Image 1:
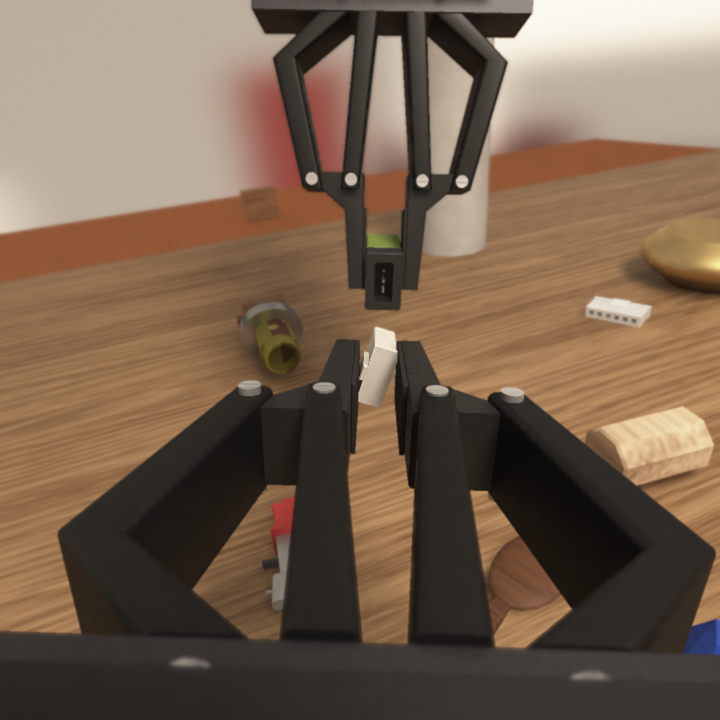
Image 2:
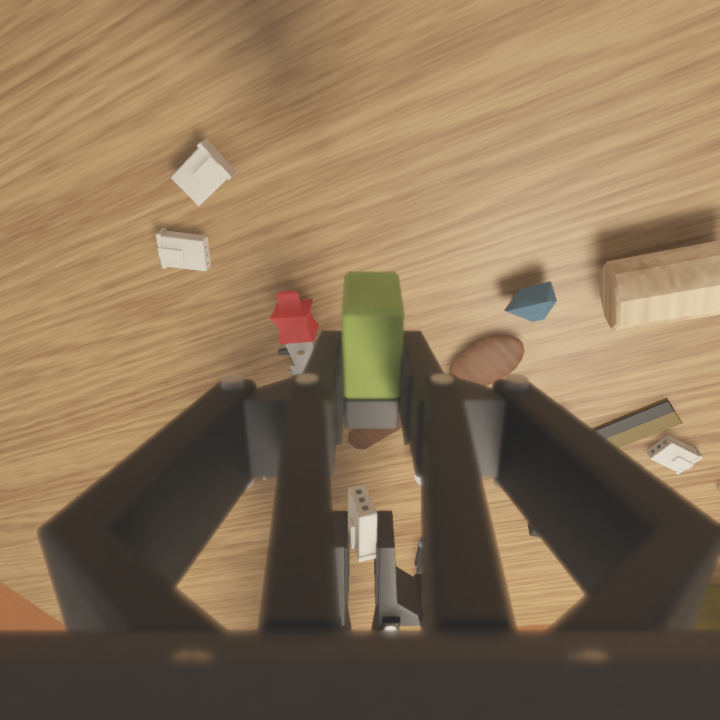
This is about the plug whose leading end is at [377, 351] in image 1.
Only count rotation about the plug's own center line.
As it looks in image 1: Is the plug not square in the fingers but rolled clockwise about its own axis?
yes
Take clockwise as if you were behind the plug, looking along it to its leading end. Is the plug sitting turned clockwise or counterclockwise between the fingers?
clockwise
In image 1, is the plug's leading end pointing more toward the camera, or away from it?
away
